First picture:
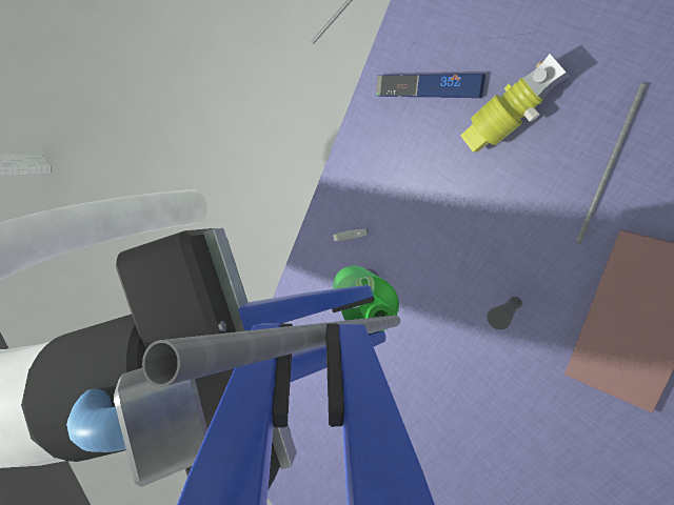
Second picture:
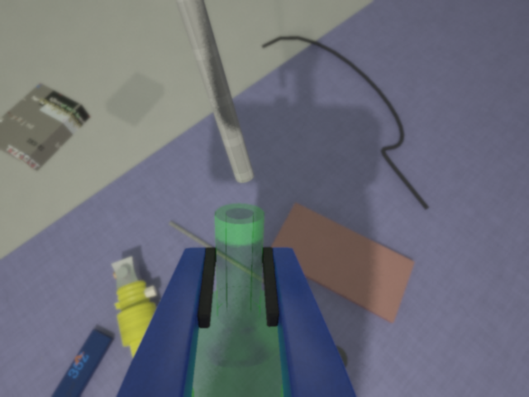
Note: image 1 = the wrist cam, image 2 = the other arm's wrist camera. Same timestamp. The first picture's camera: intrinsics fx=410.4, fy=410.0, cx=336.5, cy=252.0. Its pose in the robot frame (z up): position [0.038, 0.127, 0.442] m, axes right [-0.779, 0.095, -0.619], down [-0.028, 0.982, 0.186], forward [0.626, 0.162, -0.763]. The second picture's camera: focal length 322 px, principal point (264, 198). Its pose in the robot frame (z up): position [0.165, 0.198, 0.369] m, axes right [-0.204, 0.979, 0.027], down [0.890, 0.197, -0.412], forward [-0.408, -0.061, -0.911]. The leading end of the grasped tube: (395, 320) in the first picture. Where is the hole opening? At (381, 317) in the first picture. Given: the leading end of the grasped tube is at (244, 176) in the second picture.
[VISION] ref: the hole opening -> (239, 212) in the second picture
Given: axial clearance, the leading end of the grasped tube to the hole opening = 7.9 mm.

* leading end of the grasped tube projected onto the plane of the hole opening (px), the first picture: (391, 317)
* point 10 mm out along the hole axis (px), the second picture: (240, 174)
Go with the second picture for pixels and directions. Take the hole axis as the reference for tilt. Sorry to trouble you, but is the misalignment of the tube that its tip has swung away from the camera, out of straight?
Yes
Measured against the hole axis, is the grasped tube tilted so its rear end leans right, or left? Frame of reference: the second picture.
left
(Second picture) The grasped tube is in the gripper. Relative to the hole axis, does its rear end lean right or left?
left
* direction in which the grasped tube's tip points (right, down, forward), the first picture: [0.31, 0.13, 0.94]
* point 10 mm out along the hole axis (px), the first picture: (385, 322)
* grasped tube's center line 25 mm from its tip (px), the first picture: (383, 322)
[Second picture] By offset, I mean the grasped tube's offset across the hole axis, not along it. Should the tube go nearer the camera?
Yes
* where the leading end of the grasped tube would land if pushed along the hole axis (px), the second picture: (244, 205)
